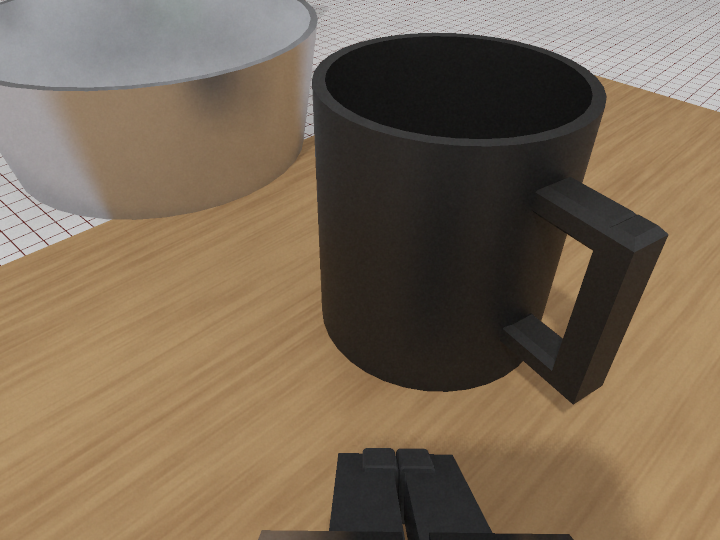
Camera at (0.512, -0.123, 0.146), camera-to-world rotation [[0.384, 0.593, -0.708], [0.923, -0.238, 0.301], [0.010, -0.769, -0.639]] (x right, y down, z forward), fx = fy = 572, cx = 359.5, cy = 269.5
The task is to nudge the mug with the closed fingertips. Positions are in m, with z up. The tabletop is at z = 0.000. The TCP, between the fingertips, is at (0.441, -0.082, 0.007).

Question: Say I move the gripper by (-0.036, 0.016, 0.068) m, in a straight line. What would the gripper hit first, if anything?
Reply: The mug

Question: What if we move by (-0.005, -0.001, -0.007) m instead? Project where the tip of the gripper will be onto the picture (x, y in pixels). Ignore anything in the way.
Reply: (383, 471)
